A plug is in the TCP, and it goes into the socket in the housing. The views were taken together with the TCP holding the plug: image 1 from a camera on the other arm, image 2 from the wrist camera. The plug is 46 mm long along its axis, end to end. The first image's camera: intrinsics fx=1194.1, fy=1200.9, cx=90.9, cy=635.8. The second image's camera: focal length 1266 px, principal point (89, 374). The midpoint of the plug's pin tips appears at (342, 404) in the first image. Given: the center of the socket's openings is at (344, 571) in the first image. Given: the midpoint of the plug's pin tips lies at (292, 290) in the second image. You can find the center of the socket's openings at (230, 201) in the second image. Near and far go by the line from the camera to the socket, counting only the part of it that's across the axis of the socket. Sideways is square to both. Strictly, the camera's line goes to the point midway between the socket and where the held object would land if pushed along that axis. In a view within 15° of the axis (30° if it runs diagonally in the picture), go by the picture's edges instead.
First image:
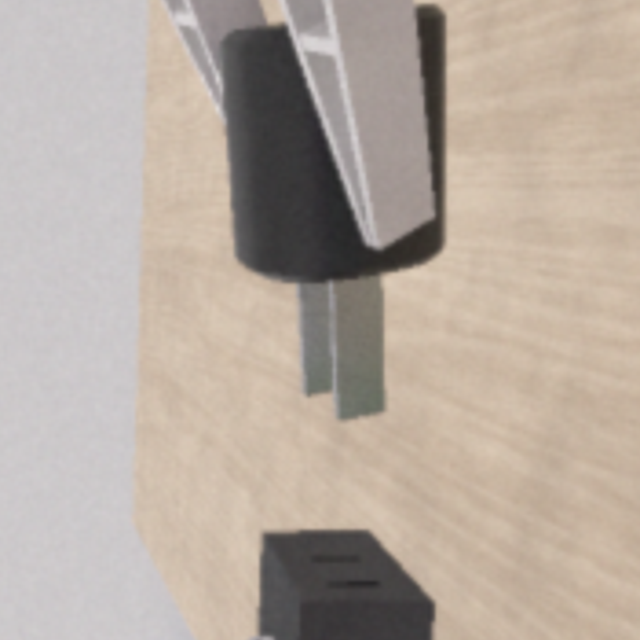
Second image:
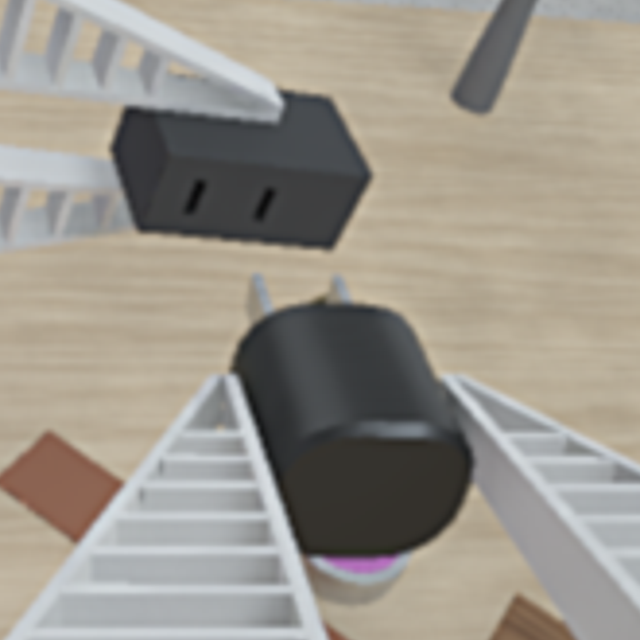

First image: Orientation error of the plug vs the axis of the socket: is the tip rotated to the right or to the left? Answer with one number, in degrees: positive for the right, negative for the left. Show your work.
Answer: Tip at (342, 404)
30 mm back along its center line: (333, 164)
If it were straight, that would be at (355, 161)
The difference has a component of 21.1 px to the left
At about 8.25 px/mm, that's 21.1 / 8.25 = 2.6 mm
Its rear end leans asin(2.6 / 30) = 5° that way, so its tip points to the right
=> +5

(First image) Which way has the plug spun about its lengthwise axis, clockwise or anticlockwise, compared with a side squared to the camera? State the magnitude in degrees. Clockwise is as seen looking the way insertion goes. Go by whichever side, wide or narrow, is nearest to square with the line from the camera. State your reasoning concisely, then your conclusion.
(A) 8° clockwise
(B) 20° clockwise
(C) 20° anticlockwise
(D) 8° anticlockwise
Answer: Across its tip, its midline runs from (319, 408) to (364, 400)
Square to the camera, that would run from (318, 406) to (366, 402)
So it's rolled about 20° anticlockwise
=> C

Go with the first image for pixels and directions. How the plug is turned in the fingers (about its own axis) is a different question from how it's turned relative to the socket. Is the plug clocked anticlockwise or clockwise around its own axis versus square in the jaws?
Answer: clockwise

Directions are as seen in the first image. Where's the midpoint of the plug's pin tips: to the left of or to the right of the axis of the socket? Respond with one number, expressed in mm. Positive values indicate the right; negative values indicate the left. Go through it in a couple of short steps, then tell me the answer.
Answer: Tip at (342, 404), socket at (344, 571)
Gap along the axis ≈ 21.9 mm
Pushed straight in, it lands at (333, 563)
Its miss has a component of 11.3 px to the left
Scale that way ≈ 7.41 px/mm
Offset = 11.3 / 7.41 = 1.5 mm
=> -1.5

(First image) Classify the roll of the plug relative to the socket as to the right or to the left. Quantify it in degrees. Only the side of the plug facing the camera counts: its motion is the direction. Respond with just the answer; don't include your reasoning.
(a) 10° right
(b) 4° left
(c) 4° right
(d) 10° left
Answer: a

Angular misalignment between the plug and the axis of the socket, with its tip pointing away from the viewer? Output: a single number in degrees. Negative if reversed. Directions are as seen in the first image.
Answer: +10

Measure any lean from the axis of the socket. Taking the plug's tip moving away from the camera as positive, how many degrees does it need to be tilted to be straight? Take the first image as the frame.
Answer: -10°

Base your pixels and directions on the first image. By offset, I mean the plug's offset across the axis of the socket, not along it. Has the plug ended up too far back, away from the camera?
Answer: Yes

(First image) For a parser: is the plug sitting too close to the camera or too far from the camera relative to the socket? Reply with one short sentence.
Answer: It is too far from the camera.

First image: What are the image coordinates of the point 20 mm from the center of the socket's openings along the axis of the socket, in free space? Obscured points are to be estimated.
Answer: (352, 423)

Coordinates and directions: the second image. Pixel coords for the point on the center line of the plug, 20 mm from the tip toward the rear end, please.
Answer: (322, 371)

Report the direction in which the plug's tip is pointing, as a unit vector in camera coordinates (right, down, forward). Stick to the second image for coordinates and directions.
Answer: [-0.09, -0.63, 0.78]

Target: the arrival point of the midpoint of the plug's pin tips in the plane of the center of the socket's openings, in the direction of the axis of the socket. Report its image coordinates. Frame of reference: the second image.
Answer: (252, 199)
